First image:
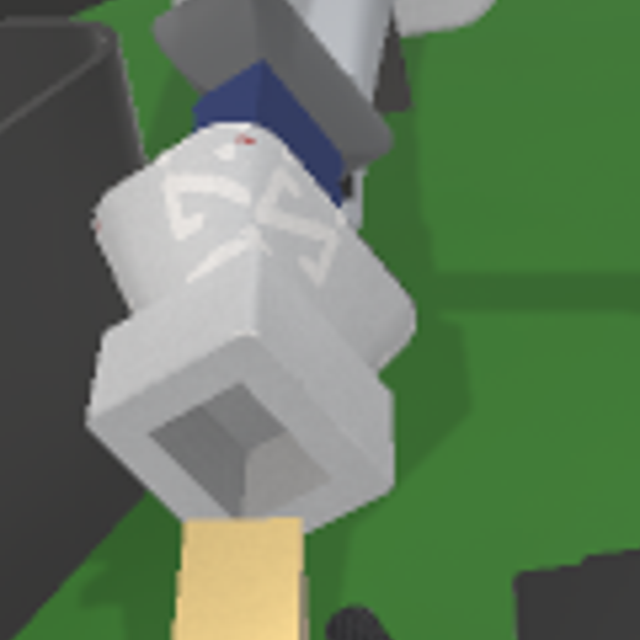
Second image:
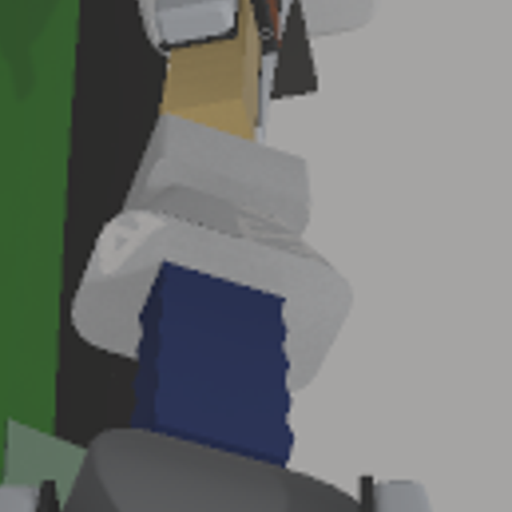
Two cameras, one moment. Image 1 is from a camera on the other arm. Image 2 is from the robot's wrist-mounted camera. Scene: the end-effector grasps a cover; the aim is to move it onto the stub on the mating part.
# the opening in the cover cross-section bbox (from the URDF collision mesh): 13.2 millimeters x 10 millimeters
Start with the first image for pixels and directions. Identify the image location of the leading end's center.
(241, 456)
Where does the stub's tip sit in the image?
(248, 576)
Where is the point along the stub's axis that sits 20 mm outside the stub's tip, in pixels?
(258, 424)
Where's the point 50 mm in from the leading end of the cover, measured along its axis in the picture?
(268, 151)
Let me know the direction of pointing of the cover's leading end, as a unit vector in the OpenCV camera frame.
[0.02, 0.54, -0.84]
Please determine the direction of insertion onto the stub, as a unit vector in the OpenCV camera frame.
[0.03, 0.51, -0.86]
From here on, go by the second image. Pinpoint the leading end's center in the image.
(213, 188)
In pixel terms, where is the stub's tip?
(208, 132)
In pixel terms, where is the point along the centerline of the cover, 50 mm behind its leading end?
(210, 433)
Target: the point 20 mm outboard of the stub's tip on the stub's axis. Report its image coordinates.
(200, 207)
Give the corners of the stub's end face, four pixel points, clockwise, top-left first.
(160, 113), (242, 98), (255, 151), (175, 165)
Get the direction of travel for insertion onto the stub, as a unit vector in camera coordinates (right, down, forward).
[-0.01, -0.52, 0.86]
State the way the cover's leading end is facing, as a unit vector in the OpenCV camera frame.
[-0.05, -0.50, 0.86]
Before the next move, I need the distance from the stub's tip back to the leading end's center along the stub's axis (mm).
13.9 mm
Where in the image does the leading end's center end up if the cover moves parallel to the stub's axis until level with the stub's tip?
(218, 137)
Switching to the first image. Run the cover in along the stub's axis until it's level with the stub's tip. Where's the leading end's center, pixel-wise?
(232, 565)
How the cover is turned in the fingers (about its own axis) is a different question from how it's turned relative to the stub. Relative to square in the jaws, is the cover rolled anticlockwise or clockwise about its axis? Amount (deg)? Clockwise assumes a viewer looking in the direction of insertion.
clockwise, 24.0°
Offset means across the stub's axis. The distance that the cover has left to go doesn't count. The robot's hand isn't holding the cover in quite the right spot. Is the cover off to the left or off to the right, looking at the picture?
It's off to the left.
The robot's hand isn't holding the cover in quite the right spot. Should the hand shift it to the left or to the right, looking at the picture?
It should shift it to the right.
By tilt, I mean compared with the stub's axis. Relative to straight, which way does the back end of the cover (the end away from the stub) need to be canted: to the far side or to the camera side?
Far side
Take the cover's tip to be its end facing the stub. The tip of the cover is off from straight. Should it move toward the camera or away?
toward
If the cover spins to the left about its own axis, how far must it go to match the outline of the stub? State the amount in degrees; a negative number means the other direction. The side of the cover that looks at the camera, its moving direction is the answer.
-33.5
